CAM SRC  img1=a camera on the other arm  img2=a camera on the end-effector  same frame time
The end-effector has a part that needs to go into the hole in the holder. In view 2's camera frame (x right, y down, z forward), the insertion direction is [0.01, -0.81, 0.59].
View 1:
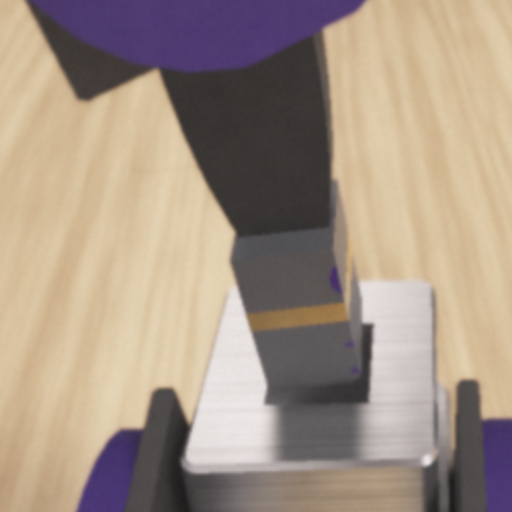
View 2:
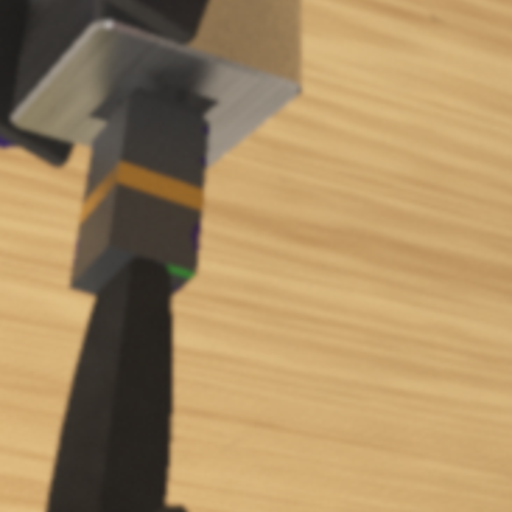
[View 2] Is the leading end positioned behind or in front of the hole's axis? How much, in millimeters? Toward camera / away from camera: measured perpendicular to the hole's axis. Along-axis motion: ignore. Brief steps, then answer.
View 2: leading end at (153, 114), hole at (153, 108)
View 1: leading end at (320, 356), hole at (321, 361)
Let g be the gap along the axis, d the offset away from view 2's camera, and s the offset to the right in view 2
s ≈ 0.0 mm
In view 2 it looks 0.5 mm out along the axis: 0.87 g + 0.5 d = 0.5
In view 1 it looks 0.0 mm across the axis (right is positive): 0.96 d - 0.27 s = 0.0
Solving: g = 0.6 mm, d = 0.0 mm
So: 0.0 mm
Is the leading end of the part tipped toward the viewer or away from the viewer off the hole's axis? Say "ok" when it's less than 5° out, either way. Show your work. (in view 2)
If it were straight, the part would be seen about 60° from end-on
It's seen about 53° from end-on
Its tail end leans 60 - 53 = 7° toward the viewer, so its leading end points away from the viewer
So: Away
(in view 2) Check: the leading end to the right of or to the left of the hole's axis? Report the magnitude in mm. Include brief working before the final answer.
Leading end at (153, 114), hole at (153, 108)
Gap along the axis ≈ 0.6 mm
Pushed straight in, it lands at (153, 108)
Its miss has a component of 0.0 px to the right
Scale that way ≈ 11.6 px/mm
Offset = 0.0 / 11.6 = 0.0 mm
So: 0.0 mm
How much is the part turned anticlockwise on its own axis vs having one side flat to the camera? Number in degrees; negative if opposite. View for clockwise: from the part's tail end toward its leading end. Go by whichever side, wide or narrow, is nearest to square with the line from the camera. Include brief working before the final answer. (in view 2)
Across its leading end, its midline runs from (123, 103) to (182, 125)
Square to the camera, that would run from (120, 110) to (185, 118)
So it's rolled about 22° clockwise
So: -22
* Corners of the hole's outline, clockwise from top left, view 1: (278, 324), (374, 322), (369, 402), (262, 405)
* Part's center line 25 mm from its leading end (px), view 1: (262, 122)
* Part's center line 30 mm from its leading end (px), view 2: (109, 463)
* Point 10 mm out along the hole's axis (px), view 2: (145, 215)
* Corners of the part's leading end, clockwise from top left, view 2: (137, 86), (197, 108), (167, 141), (109, 120)
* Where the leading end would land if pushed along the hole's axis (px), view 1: (321, 362)
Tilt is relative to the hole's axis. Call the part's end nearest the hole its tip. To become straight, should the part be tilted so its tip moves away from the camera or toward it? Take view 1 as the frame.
It should be tilted so its tip moves toward the camera.
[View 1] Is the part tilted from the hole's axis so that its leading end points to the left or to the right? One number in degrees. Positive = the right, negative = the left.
6
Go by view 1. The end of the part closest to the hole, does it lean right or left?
It leans right.
